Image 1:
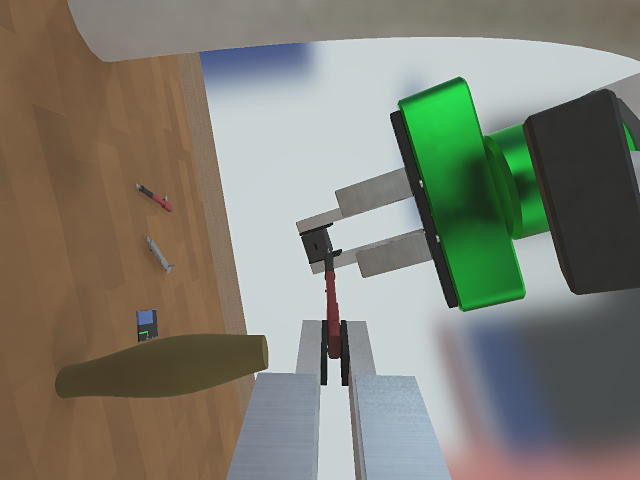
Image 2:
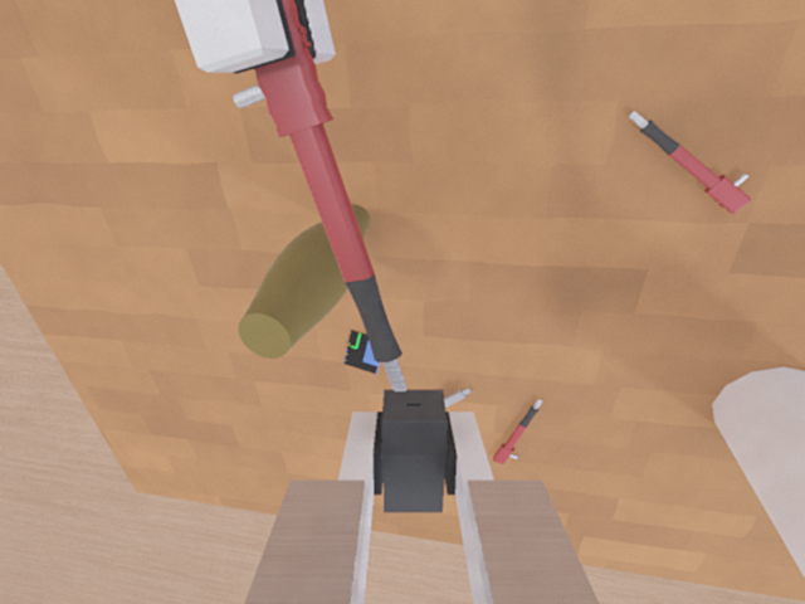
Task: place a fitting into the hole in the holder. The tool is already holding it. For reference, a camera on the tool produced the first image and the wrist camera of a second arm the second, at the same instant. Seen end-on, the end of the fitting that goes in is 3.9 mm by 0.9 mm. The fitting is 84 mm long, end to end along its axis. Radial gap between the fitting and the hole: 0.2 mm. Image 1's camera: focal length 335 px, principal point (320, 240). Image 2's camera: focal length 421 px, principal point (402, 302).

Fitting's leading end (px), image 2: (400, 390)
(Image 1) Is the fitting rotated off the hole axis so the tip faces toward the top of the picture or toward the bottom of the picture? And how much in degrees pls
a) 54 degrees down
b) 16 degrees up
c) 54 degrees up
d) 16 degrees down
b
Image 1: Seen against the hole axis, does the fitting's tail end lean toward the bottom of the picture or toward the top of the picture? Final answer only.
Down
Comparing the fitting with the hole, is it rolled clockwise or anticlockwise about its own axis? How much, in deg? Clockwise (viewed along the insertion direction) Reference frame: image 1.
Can't tell exactly from this view: probably between 42 degrees clockwise and 11 degrees clockwise. I'd look again from closer, or from another side.
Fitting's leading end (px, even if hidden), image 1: (328, 251)
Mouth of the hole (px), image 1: (315, 246)
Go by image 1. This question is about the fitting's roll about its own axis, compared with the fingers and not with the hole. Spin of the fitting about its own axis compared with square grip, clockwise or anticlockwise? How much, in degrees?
Unclear from this view: somewhere between 15 degrees clockwise and 16 degrees anticlockwise. I'd look again from closer, or from another side.
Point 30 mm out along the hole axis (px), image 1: (310, 254)
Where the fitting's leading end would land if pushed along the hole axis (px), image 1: (329, 248)
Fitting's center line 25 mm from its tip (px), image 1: (329, 270)
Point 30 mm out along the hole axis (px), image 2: (415, 306)
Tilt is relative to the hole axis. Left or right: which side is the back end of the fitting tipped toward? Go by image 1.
Right
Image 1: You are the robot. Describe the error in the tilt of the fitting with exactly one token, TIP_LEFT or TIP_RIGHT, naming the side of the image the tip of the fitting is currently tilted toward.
TIP_LEFT
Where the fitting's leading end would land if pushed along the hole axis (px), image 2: (400, 422)
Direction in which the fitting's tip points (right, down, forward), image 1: [0.00, -0.39, 0.92]
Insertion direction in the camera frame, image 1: [0.08, -0.12, 0.99]
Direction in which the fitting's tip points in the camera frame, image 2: [0.29, 0.88, 0.39]
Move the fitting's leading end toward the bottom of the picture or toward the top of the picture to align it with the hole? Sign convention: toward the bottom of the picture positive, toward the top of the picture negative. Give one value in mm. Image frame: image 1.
-1
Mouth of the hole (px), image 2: (414, 404)
